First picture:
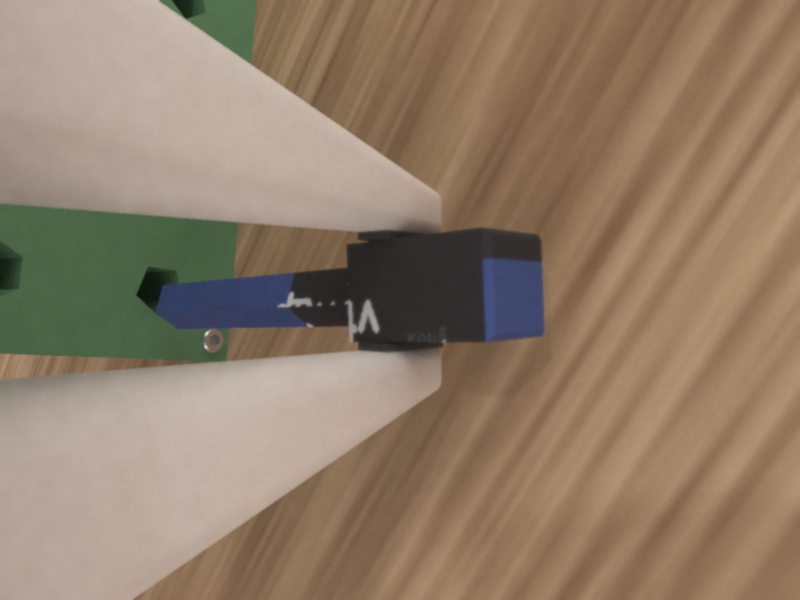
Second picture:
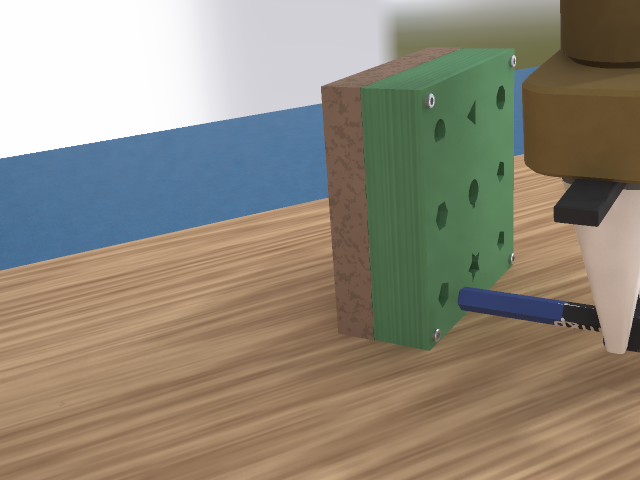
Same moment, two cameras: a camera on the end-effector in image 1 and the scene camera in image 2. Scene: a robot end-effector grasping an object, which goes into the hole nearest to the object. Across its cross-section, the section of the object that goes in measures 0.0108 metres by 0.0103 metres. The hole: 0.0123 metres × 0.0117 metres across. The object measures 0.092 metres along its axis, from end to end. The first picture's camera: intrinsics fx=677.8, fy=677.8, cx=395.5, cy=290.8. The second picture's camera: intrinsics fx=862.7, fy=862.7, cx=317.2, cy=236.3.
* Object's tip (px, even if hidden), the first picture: x=175, y=304
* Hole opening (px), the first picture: x=160, y=289
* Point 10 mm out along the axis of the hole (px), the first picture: x=182, y=288
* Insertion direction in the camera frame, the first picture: [-0.75, 0.01, 0.66]
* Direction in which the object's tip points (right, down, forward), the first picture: [-0.76, 0.04, 0.65]
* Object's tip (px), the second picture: x=461, y=297
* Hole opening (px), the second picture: x=443, y=294
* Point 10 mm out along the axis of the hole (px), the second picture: x=464, y=297
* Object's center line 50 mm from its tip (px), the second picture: x=573, y=314
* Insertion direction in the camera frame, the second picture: [-0.85, -0.12, 0.51]
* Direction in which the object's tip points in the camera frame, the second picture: [-0.87, -0.11, 0.48]
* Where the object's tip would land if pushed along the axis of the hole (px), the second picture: x=440, y=294
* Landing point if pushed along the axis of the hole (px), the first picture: x=153, y=304
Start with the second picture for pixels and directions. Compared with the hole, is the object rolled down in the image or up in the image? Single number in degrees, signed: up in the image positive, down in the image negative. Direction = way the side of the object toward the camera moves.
-6
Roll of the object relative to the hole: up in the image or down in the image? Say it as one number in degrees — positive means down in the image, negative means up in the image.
6
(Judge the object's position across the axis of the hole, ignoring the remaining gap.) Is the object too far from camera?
No
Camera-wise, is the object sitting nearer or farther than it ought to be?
nearer
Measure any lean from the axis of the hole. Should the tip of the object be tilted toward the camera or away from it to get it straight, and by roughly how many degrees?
Away from the camera, 2°
